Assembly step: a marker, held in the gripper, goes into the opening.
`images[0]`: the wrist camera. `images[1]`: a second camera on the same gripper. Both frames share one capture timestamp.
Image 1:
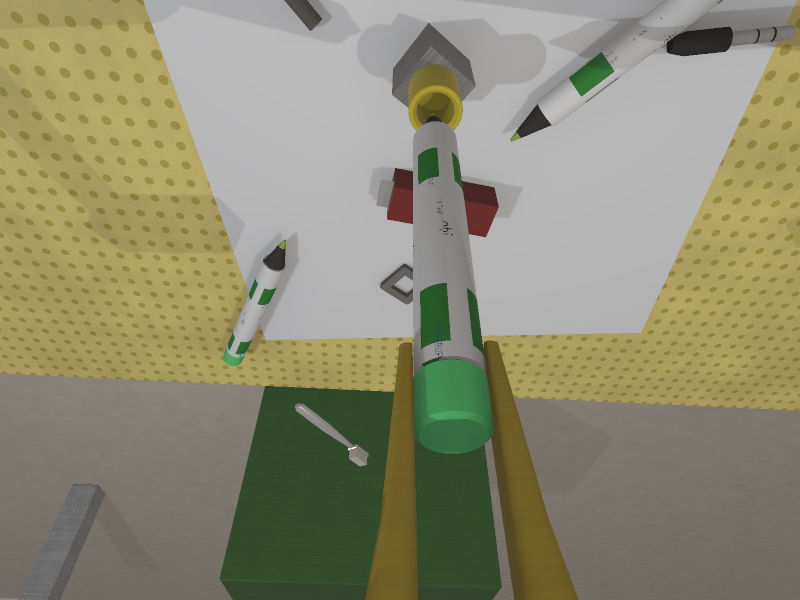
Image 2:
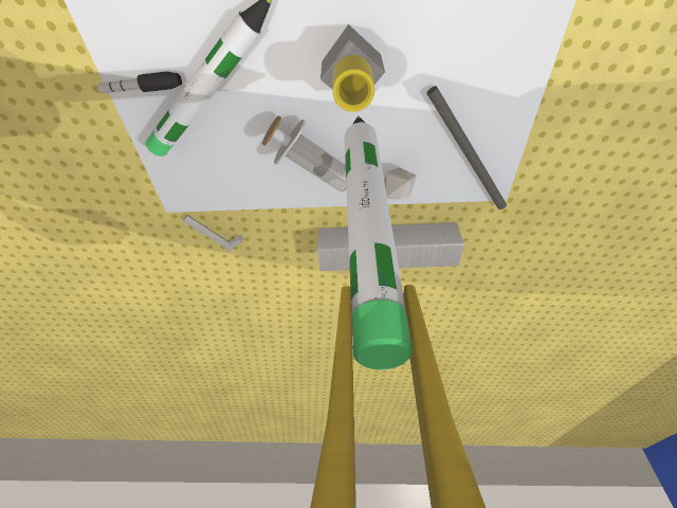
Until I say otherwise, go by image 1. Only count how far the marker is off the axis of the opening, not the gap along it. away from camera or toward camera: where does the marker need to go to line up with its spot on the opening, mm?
away from camera, 7.2 mm
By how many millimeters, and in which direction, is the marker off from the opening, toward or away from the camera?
7.2 mm toward the camera
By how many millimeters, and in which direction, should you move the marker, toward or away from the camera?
7.2 mm away from the camera
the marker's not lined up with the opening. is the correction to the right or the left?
to the right
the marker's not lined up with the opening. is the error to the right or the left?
to the left
